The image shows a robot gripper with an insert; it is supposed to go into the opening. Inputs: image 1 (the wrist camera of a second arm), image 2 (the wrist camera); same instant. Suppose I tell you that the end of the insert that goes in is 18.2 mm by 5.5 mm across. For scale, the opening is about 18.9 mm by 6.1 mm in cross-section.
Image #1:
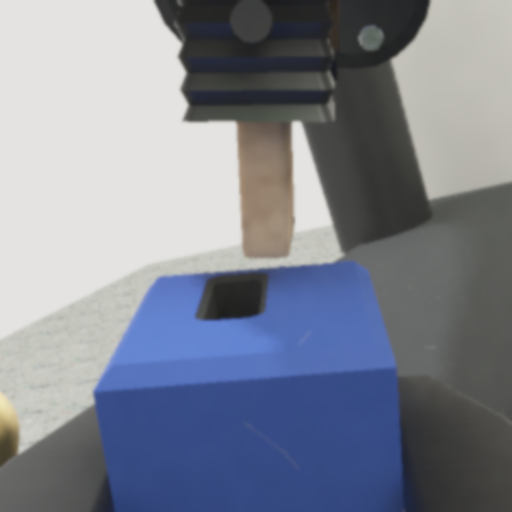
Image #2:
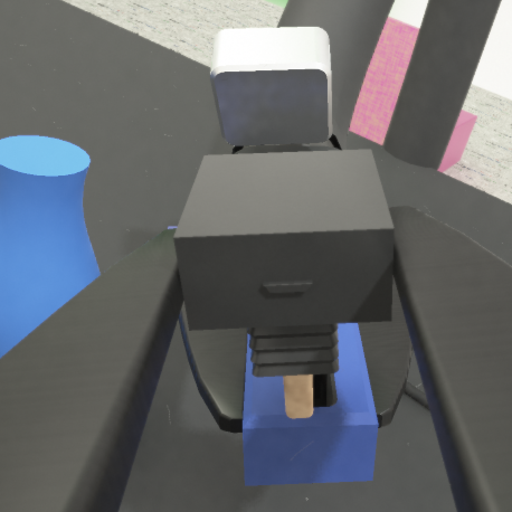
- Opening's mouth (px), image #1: [234, 294]
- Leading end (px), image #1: [270, 242]
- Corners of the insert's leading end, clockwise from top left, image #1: [254, 229], [294, 228], [288, 258], [242, 258]
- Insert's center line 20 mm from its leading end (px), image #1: [263, 65]
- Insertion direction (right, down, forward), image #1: [0.07, 0.90, 0.42]
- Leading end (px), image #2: [299, 389]
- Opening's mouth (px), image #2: [317, 376]
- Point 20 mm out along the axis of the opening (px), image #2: [320, 302]
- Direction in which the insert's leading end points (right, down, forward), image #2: [0.02, 0.86, 0.50]
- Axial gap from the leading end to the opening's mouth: 4 mm
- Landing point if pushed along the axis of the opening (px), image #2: [299, 402]
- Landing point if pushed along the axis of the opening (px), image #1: [273, 273]
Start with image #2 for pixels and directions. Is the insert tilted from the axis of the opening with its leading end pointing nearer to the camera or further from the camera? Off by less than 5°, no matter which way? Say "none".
none
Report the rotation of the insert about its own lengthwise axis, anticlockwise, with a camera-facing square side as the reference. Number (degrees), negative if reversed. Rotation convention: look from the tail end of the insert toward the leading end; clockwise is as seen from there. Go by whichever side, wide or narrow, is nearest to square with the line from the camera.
-2
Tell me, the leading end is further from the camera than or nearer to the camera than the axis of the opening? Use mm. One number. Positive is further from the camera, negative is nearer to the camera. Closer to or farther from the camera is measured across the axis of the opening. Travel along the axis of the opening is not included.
-9
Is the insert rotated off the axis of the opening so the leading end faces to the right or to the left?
Right
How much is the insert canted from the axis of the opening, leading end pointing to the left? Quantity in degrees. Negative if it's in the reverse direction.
-4
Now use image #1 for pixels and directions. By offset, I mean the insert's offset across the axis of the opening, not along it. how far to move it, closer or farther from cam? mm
closer, 8 mm
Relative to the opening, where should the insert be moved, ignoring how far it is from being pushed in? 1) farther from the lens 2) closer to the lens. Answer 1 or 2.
2
